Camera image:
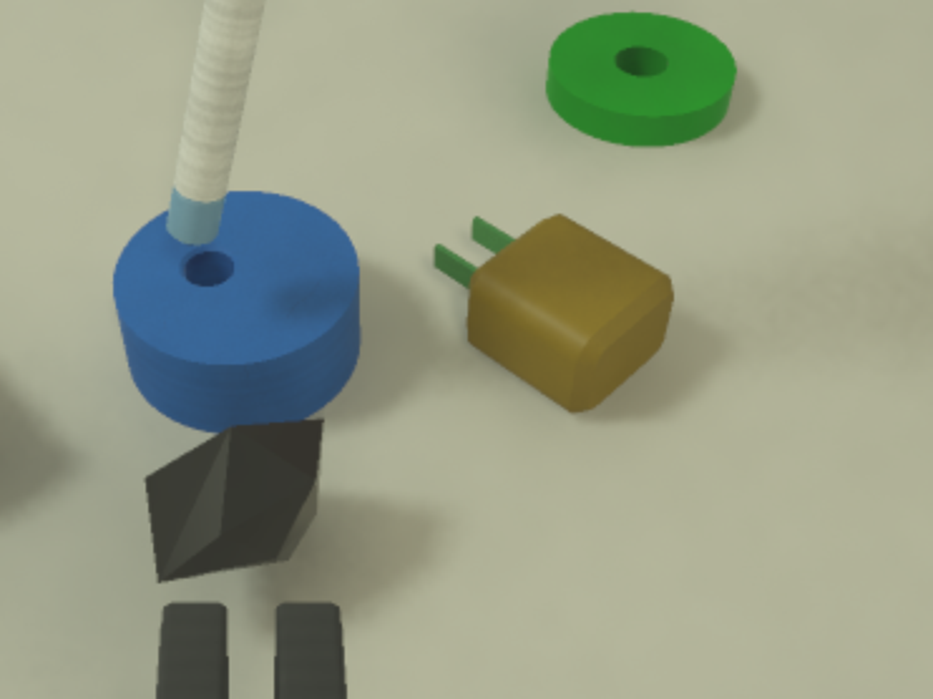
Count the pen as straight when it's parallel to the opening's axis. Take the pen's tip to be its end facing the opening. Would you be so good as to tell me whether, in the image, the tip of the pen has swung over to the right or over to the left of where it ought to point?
It has swung 14.9° over to the left.

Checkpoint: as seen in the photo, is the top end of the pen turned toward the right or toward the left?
right

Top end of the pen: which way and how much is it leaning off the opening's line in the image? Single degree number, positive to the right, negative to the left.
14.9°

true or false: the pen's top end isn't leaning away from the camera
false

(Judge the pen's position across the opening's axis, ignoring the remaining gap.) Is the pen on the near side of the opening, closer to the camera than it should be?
Yes

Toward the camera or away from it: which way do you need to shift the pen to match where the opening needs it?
Away

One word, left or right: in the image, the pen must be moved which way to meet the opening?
right

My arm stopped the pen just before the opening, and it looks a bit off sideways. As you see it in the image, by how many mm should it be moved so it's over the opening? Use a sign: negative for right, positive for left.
-3 mm

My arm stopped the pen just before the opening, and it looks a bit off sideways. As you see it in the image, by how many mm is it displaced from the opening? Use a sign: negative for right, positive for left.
+3 mm
